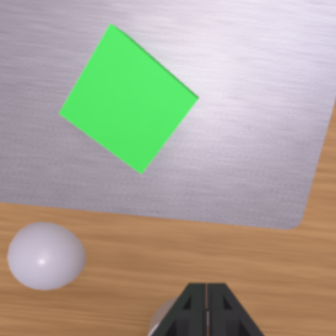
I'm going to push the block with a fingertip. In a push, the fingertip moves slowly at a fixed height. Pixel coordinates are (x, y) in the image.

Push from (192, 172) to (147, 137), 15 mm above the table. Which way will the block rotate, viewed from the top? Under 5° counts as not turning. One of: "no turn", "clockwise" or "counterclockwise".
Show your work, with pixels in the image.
In the image, it goes mostly left.
The center of mass is at (133, 104).
The push's line passes below the center of mass.
Pushing left, below the center of mass, turns it clockwise.
Answer: clockwise
